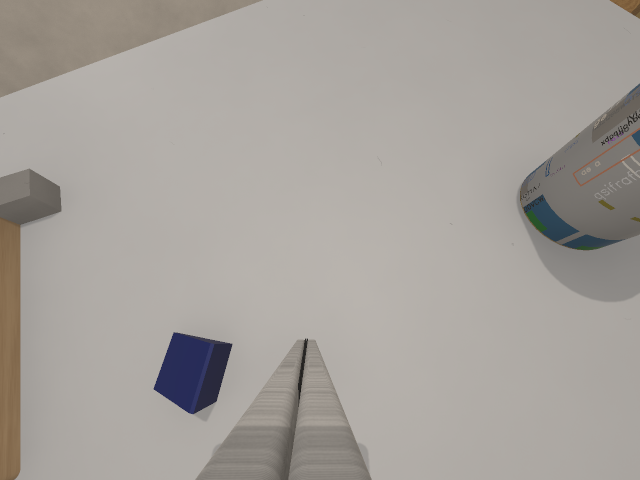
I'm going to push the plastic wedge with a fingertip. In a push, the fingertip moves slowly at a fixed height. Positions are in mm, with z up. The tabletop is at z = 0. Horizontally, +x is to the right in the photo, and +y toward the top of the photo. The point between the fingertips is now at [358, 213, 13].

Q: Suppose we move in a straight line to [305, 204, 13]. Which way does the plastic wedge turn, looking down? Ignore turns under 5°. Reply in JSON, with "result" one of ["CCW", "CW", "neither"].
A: {"result": "neither"}

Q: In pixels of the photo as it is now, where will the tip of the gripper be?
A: [209, 368]

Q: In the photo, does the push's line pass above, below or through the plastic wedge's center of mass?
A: Through it
